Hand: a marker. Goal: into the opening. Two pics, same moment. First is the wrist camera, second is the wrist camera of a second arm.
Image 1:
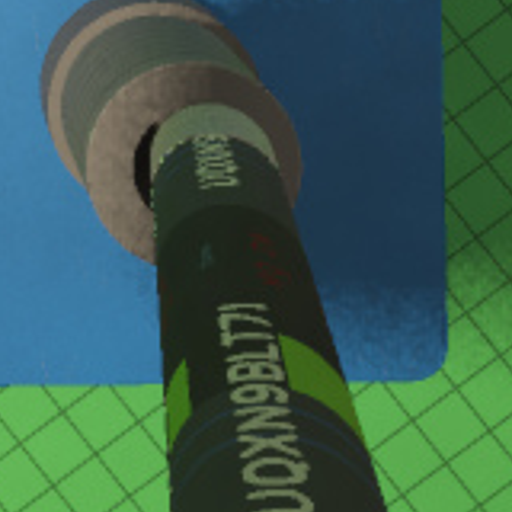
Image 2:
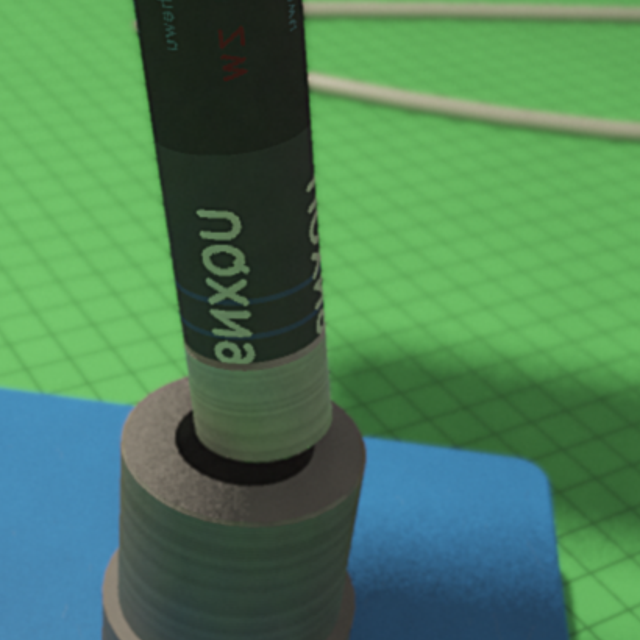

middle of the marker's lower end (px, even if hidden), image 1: (211, 161)
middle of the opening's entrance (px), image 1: (194, 168)
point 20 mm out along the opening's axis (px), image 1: (231, 226)
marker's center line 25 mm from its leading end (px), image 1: (224, 230)
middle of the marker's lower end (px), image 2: (264, 425)
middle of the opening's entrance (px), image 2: (244, 440)
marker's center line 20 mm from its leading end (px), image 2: (248, 282)
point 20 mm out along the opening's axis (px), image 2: (258, 301)
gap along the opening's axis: 1 mm
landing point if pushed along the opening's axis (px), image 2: (263, 434)
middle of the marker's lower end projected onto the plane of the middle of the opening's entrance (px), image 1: (209, 157)
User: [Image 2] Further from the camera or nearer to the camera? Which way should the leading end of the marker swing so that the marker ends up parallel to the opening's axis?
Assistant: further
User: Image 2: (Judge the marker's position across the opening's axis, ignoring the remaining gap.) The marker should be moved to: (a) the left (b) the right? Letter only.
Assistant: a
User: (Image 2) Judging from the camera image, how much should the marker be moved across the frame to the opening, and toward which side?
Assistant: 2 mm toward the left
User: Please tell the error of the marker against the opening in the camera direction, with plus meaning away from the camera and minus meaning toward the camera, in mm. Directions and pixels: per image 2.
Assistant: +1 mm
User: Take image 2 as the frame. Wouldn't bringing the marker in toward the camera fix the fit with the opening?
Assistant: Yes
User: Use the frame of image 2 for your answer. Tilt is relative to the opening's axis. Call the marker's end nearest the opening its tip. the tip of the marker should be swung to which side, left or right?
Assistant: left
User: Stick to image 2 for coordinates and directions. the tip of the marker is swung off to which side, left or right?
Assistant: right
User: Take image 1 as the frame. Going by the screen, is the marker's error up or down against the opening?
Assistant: The error is up on the screen.
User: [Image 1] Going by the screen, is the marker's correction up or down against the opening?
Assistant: The correction is down on the screen.
